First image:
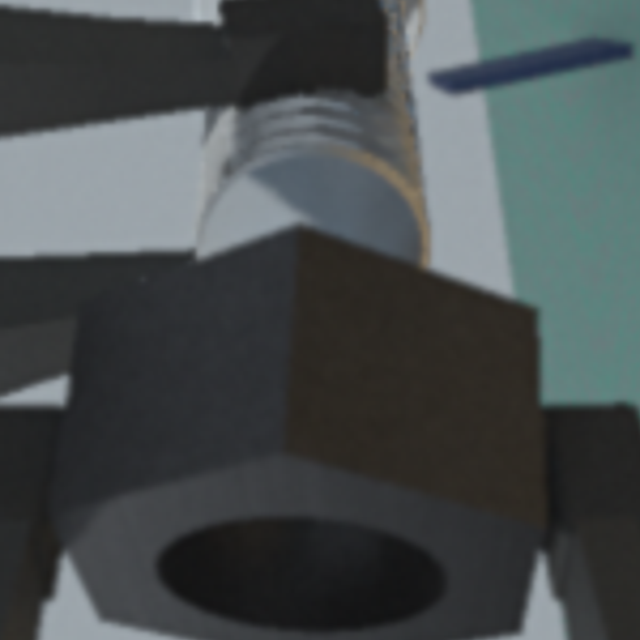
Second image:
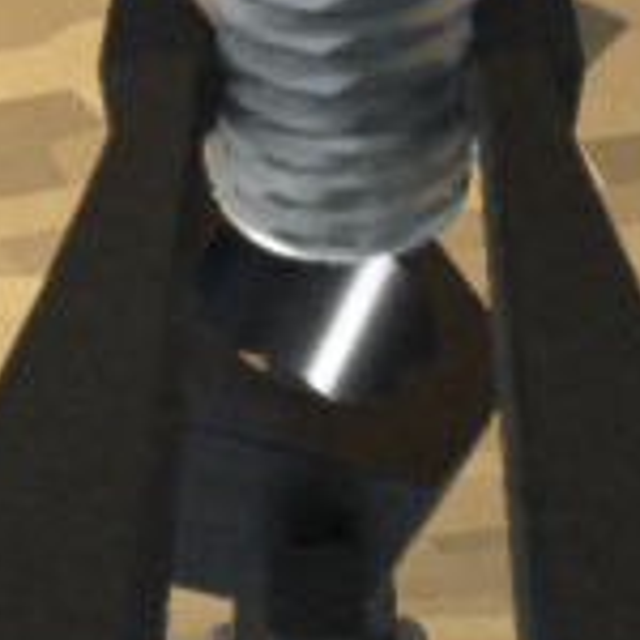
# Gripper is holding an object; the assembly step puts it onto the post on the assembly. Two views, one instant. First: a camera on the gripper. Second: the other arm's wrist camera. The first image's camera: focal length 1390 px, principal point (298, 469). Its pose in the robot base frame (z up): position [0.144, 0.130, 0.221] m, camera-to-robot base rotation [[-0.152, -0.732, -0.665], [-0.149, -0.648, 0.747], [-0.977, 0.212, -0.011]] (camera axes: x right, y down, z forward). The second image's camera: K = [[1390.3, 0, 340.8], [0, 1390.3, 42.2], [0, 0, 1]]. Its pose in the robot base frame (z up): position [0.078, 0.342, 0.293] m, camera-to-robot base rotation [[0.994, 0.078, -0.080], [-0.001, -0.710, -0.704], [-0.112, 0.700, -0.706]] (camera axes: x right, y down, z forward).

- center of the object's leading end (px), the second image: (320, 302)
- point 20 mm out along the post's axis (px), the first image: (314, 379)
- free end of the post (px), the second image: (342, 174)
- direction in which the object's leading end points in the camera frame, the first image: [0.06, -0.88, 0.46]
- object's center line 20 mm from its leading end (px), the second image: (252, 438)
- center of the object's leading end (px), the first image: (313, 372)
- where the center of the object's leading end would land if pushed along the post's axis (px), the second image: (318, 175)
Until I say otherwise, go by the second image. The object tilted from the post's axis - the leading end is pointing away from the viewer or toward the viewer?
away
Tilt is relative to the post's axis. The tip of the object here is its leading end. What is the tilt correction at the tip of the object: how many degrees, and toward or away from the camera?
4.2° toward the camera
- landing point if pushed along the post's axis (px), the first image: (312, 272)
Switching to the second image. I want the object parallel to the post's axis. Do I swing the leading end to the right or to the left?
left
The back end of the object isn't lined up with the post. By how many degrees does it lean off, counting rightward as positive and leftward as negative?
-20.9°
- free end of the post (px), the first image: (312, 254)
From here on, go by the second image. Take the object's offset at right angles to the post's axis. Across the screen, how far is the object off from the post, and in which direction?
2.1 mm to the left
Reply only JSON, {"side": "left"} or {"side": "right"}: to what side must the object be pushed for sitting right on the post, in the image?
{"side": "right"}
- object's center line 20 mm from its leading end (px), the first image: (301, 575)
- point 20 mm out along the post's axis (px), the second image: (342, 328)
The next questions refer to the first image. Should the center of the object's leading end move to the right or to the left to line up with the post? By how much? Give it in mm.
right, 0.1 mm
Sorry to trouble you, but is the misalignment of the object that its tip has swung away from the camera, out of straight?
No
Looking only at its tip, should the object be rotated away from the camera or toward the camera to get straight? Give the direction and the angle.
Away from the camera, 21.0°
